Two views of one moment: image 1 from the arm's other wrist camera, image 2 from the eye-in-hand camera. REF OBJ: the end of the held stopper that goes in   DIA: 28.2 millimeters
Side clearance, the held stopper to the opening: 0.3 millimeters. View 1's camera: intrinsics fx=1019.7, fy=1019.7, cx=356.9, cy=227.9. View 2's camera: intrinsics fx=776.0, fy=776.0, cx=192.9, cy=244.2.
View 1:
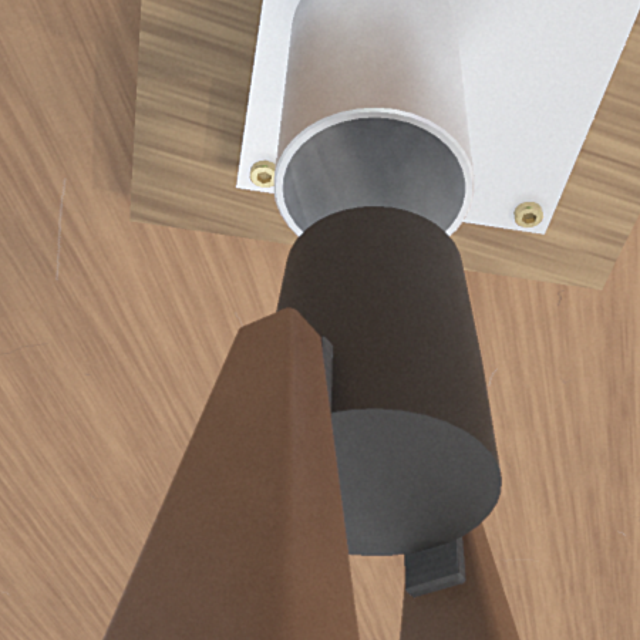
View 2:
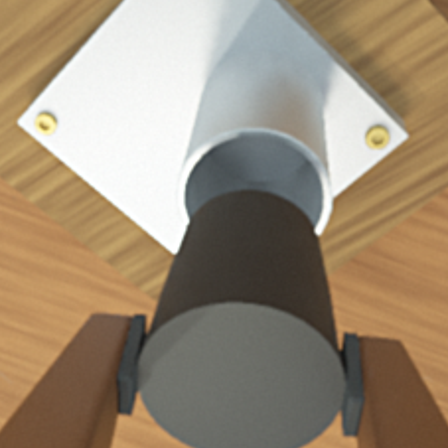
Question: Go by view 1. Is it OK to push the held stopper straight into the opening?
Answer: Yes. It's lined up and straight, so slide it straight in.
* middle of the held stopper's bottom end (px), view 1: [374, 273]
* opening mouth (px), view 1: [373, 192]
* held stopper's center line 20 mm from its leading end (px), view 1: [374, 381]
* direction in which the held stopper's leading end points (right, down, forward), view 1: [0.01, -0.67, 0.75]
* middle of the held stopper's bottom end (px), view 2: [250, 251]
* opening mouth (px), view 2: [253, 201]
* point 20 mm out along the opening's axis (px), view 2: [248, 254]
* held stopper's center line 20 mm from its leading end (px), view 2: [244, 318]
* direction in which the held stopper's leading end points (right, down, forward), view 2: [0.10, -0.53, 0.84]
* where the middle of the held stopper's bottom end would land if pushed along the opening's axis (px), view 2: [253, 201]
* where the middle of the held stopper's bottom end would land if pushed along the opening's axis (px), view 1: [374, 190]
